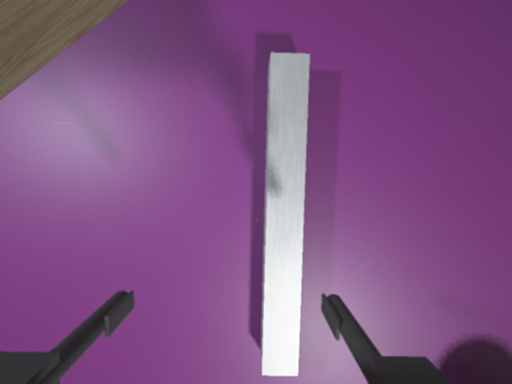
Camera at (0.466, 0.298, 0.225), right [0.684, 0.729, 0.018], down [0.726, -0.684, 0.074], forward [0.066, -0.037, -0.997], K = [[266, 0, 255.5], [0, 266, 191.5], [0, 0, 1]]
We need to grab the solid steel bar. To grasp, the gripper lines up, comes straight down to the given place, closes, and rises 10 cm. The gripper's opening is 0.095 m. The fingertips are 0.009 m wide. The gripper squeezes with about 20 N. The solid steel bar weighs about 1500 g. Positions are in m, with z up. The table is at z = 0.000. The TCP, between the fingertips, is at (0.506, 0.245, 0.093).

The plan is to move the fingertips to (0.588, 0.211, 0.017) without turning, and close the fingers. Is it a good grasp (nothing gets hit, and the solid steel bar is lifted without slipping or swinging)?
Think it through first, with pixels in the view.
Open fingertips: (217, 353) and (332, 354)
Their height above the table: 0.017 m
Way in: clear.
The fingers overlap it by 0.012 m from their tips.
Width at the pads: 0.027 m
Once gripped, the pads press on it head-on.
Weight: about 1500 g
Center of mass: (282, 218), 0.112 m horizontally from the middle of where it's gripped
That's more twist than the pads can resist.
Answer: No.

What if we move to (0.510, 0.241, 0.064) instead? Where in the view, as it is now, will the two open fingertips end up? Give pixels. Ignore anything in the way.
(155, 286) and (308, 288)

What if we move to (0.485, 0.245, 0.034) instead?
(150, 240) and (281, 242)

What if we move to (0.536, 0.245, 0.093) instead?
(176, 340) and (359, 342)

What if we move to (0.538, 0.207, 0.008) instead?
(174, 307) and (286, 308)
